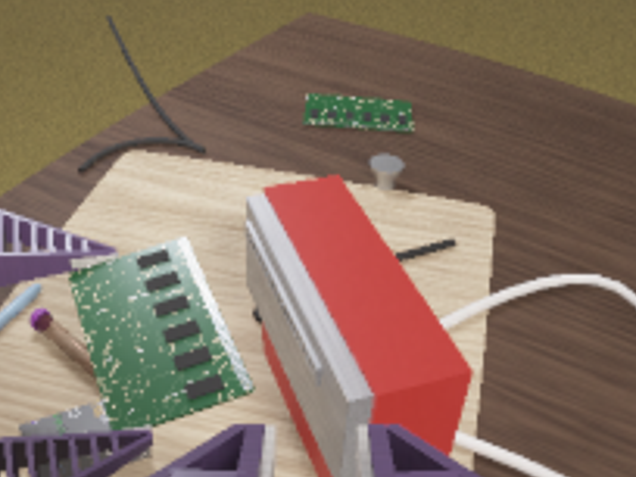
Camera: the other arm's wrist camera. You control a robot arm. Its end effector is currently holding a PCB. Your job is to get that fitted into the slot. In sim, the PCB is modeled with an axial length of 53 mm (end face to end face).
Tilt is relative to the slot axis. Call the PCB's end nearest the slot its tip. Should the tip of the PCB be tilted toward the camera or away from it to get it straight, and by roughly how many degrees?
Away from the camera, 2.0°
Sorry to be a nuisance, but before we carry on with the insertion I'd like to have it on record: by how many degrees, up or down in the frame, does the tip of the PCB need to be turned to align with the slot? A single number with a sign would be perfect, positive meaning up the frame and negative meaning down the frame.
-7.0°
